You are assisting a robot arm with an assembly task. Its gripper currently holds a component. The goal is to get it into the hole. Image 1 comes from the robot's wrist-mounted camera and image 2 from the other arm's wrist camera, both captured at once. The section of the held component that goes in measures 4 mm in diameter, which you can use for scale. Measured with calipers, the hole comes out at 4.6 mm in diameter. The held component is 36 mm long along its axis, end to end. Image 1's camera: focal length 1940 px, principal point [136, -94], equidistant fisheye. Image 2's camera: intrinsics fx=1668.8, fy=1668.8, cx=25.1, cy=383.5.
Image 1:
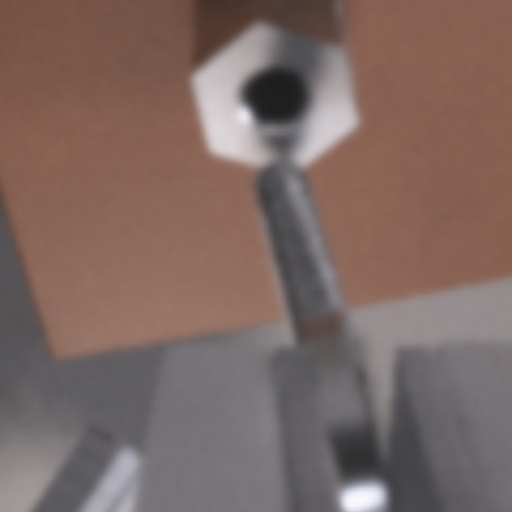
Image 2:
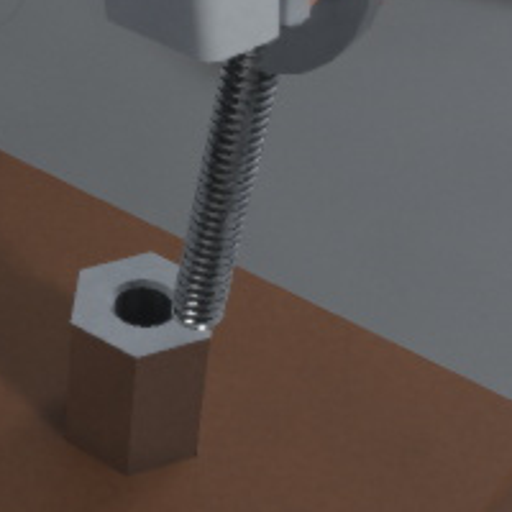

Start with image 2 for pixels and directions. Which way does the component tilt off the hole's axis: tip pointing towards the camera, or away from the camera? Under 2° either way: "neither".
Towards
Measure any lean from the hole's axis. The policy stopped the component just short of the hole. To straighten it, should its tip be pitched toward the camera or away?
Its tip should be pitched away from the camera.
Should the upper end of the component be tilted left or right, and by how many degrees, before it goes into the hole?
Left, 5 degrees
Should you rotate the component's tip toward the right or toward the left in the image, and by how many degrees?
Toward the right, 5°
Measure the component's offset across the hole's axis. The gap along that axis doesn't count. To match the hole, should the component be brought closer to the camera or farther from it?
Farther
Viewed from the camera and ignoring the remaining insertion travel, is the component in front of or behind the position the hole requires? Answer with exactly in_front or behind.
in_front
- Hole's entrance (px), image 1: [275, 100]
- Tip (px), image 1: [279, 181]
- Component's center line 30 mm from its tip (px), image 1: [351, 443]
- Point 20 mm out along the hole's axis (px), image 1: [282, 252]
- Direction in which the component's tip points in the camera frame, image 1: [-0.07, -0.38, 0.92]
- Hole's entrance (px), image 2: [144, 302]
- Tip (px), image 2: [196, 315]
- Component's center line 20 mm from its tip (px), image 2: [248, 81]
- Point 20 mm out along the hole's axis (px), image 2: [161, 85]
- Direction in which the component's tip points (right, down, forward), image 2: [-0.11, 0.75, 0.65]
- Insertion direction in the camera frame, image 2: [-0.01, 0.71, 0.71]
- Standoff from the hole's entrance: 0.23 cm
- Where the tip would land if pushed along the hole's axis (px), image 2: [193, 337]
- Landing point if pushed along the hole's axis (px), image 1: [278, 165]
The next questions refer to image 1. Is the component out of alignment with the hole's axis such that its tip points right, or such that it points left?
Left
